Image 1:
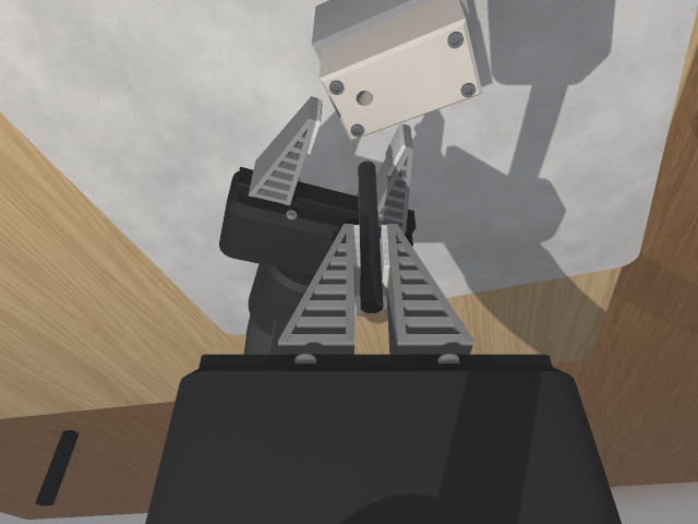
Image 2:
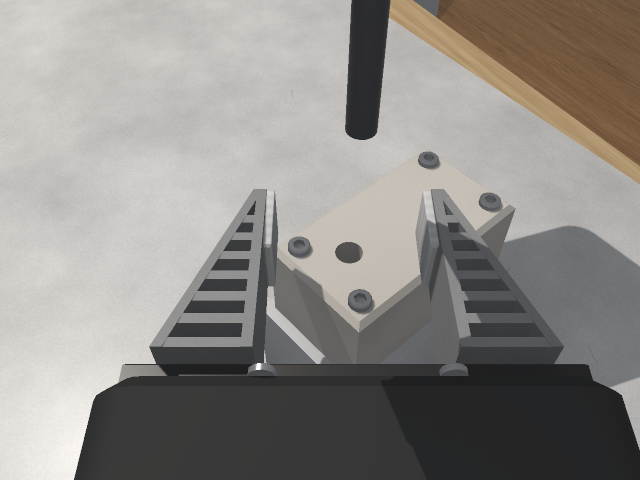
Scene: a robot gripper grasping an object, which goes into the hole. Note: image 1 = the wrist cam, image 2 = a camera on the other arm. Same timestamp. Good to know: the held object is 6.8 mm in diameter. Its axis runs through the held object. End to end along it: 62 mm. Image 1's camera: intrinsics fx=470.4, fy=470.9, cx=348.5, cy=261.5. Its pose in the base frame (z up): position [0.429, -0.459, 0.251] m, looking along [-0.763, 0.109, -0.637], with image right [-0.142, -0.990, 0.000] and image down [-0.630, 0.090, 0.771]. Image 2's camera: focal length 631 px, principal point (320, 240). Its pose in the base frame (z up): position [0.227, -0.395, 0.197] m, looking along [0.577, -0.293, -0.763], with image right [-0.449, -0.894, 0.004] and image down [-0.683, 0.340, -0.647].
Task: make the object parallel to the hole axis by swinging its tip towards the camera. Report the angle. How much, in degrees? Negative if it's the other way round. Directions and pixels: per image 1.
-1
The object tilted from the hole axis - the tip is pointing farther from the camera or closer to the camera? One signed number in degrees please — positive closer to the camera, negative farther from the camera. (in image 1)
1
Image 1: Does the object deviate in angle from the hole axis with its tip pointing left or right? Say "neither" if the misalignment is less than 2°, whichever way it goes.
neither
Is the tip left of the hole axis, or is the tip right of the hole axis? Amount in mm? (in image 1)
0.2 mm left
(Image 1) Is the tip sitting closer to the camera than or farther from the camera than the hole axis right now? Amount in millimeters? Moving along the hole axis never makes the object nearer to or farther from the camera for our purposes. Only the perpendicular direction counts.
2.5 mm farther
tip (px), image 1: (366, 168)
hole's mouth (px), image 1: (364, 98)
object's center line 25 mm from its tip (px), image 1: (368, 215)
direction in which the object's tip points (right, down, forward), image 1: [0.00, -0.78, 0.63]
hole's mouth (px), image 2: (349, 252)
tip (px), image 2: (361, 129)
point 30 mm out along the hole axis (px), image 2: (354, 168)
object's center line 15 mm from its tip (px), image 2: (365, 68)
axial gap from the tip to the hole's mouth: 43.5 mm
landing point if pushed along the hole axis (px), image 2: (352, 259)
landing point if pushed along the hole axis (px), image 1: (364, 103)
